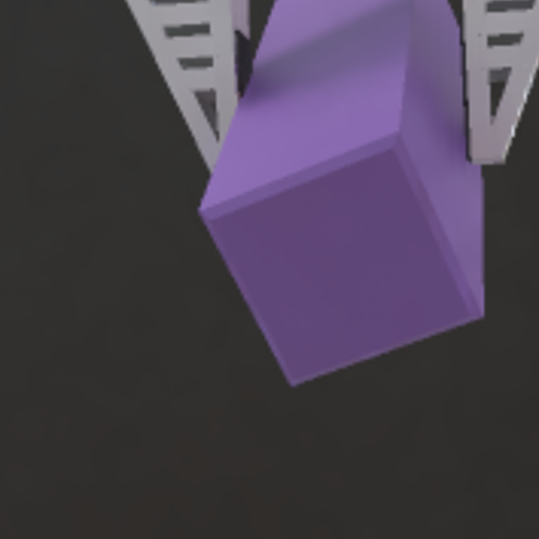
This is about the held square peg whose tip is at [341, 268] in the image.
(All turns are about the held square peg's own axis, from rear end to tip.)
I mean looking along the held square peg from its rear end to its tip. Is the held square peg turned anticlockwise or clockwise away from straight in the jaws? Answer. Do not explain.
Clockwise
